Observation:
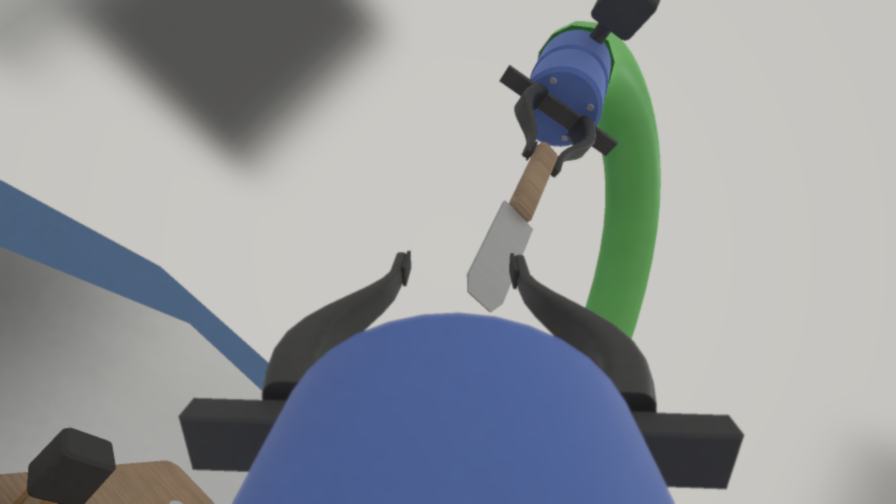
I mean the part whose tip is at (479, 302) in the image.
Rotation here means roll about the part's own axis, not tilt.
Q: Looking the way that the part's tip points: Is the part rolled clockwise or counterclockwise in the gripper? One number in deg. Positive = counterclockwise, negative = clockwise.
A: 15
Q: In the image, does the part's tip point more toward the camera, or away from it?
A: Toward
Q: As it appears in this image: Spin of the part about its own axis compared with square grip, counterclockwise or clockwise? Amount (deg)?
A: 15 deg clockwise
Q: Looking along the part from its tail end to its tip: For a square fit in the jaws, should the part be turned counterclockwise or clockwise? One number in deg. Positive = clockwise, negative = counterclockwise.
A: 15
